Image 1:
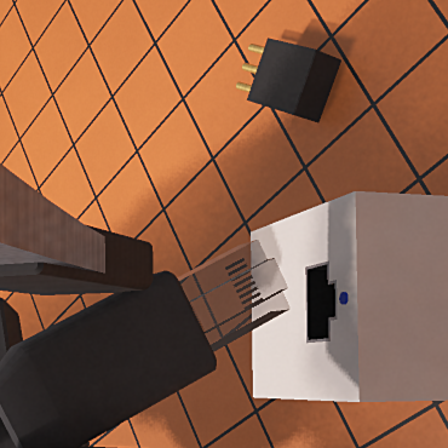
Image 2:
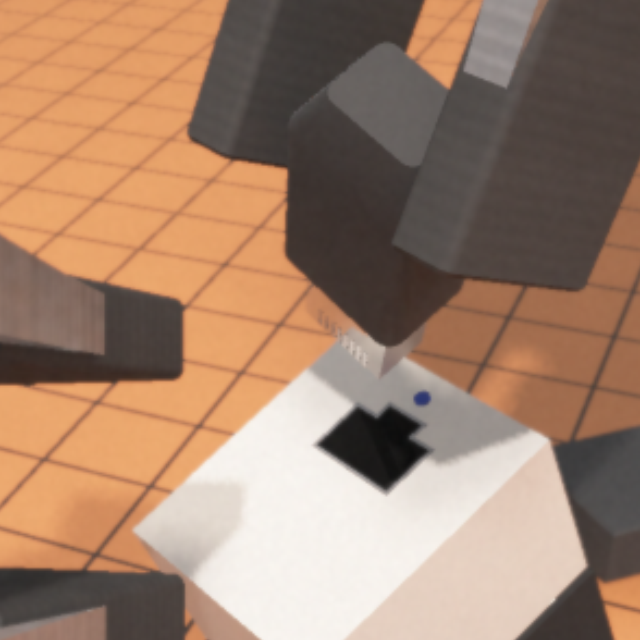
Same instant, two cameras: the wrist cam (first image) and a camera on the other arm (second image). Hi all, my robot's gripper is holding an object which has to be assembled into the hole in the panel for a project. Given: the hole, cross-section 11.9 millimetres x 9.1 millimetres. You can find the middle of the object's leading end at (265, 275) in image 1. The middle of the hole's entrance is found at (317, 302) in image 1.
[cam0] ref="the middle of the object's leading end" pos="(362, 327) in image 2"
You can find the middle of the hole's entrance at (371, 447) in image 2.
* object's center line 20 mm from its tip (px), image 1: (155, 335)
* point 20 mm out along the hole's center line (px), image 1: (203, 301)
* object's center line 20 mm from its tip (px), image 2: (376, 245)
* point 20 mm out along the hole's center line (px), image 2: (321, 334)
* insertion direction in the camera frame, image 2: [0.39, 0.60, 0.70]
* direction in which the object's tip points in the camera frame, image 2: [0.09, 0.33, 0.94]
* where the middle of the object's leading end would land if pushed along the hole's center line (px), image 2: (391, 397)
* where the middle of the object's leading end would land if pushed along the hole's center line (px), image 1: (338, 277)
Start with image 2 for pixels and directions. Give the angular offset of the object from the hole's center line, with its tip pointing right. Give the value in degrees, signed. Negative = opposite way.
-12
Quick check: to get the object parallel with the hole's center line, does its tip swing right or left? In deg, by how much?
right, 12 degrees
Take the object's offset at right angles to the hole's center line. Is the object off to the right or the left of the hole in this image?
The right
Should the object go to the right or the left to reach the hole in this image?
The left
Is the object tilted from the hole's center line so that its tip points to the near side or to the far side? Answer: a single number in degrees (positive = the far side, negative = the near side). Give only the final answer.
25
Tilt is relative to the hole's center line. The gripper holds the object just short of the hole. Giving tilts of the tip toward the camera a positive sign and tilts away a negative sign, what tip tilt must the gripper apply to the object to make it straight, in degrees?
+25°
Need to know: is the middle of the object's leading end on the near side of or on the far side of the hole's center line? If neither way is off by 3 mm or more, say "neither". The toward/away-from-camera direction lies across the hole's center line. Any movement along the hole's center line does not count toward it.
far side
